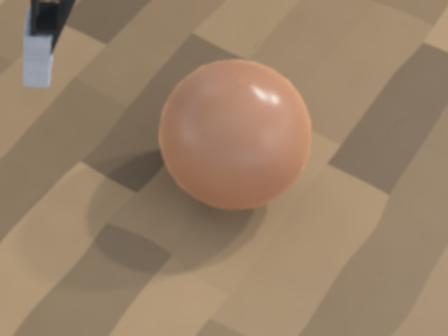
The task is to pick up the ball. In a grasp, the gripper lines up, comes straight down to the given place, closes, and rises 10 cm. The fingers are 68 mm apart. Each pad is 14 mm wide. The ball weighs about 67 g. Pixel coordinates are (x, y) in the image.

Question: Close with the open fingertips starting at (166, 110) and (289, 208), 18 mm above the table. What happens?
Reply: It's held firmly, and lifts cleanly.
